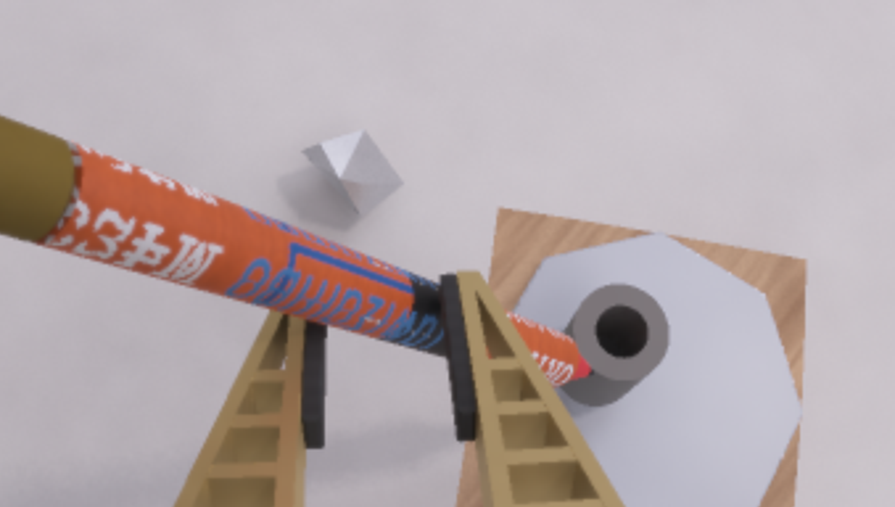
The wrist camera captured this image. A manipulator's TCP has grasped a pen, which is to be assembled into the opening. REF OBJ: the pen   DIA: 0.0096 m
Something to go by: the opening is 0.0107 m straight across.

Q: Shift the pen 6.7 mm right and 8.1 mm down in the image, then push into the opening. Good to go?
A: Not yet. That move goes the wrong way. Tilt the pen's tail end 34 degrees right and 3 degrees up in the image, pivoting on its leading end. Shift the pen 6.7 mm right and 8.1 mm up in the image. Then push it straight in.

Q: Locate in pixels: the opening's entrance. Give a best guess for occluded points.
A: [622, 331]

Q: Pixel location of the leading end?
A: [591, 372]

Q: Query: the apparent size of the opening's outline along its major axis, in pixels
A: 55

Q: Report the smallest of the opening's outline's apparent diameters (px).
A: 51

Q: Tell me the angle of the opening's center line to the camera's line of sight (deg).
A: 20

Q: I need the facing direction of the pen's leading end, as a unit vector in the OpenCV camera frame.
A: [0.61, 0.17, 0.78]

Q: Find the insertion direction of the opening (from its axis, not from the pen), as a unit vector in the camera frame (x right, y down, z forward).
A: [0.06, 0.27, 0.96]

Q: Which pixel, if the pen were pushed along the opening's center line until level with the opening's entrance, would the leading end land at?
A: [591, 373]

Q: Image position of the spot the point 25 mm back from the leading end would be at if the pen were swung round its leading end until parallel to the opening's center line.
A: [622, 338]

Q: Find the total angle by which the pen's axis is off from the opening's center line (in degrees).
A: 34
